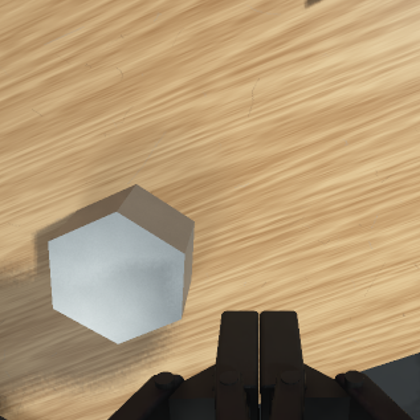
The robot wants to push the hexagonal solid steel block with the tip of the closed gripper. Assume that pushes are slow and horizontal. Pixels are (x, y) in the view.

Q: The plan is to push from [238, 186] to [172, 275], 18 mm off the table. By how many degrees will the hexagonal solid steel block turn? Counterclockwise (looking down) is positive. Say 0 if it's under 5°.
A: -36
